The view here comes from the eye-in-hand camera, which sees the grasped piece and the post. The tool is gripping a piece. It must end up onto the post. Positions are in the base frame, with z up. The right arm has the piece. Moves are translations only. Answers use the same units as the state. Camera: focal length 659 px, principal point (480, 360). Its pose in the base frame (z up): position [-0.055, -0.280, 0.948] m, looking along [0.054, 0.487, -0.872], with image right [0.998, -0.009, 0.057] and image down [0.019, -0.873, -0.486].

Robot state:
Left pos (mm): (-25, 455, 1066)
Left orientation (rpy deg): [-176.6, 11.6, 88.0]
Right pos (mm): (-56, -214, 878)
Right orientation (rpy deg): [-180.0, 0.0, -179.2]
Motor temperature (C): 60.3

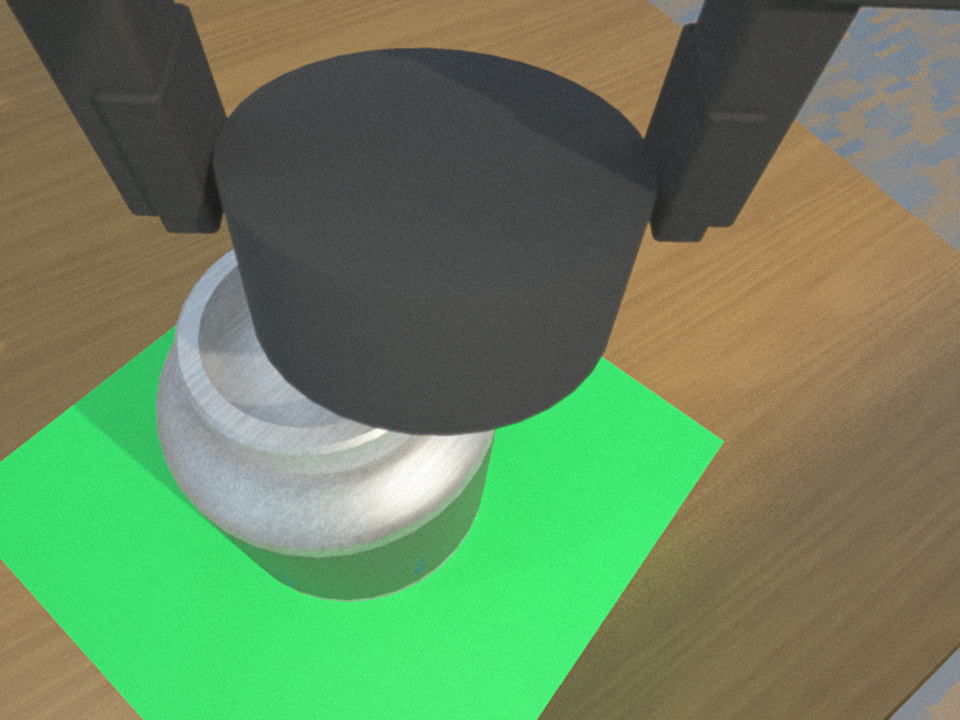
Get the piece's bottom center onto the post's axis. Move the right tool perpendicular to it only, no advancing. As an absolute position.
(-79, -209, 878)
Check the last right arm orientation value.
[-180.0, 0.0, -179.2]
